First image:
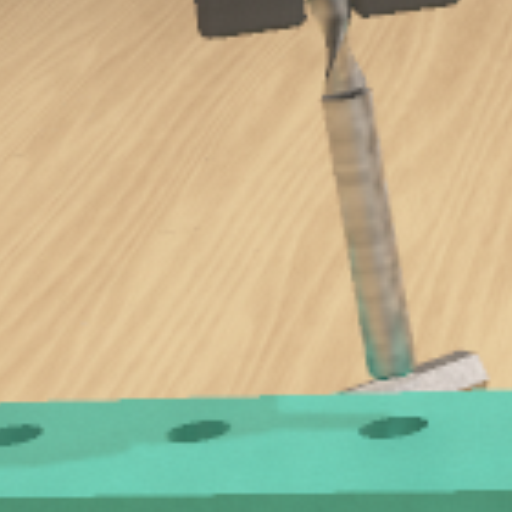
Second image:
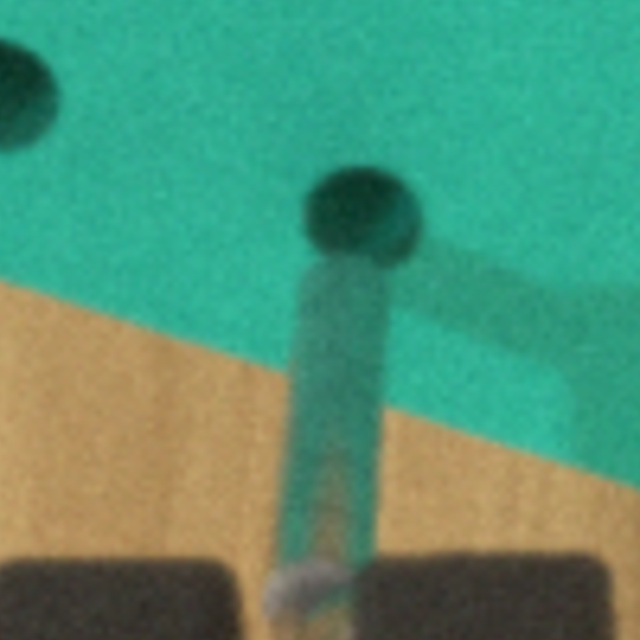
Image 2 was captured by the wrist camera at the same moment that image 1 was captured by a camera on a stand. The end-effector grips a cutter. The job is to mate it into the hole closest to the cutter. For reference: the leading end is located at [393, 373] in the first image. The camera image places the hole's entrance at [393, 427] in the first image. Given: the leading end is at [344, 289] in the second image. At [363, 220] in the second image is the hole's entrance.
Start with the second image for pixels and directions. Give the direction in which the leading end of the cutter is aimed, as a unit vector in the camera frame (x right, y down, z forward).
[-0.01, -0.53, 0.85]

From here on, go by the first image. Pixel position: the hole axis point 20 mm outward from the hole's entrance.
[364, 217]

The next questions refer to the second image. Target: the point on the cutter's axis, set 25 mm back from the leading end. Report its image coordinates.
[319, 580]

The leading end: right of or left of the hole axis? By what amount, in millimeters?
left, 0.4 mm

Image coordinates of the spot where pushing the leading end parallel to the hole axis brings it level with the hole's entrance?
[351, 245]

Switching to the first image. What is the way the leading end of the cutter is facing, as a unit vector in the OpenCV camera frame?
[0.16, 0.98, 0.08]

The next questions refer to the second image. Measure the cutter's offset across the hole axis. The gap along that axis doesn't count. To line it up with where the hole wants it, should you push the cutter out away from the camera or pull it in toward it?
Pull in

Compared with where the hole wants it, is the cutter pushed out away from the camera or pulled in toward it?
Pushed out

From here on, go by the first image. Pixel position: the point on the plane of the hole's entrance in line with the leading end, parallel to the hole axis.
[399, 421]

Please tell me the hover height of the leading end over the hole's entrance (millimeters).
4.7 mm

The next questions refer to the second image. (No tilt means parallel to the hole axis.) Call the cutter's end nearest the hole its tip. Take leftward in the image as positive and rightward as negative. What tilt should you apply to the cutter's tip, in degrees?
-2°

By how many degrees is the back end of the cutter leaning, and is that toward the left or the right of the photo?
2°, toward the right.

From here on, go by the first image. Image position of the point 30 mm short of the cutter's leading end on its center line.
[340, 59]

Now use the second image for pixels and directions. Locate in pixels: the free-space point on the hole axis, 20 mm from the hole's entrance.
[332, 428]
